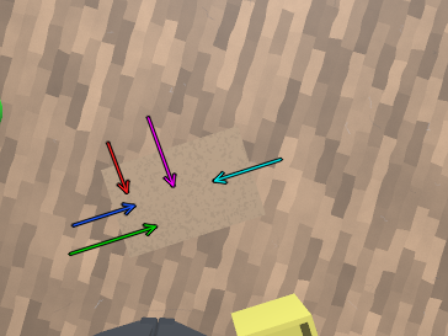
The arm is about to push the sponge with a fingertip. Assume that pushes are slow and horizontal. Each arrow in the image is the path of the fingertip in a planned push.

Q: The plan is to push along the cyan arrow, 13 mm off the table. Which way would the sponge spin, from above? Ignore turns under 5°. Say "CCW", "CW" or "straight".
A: straight
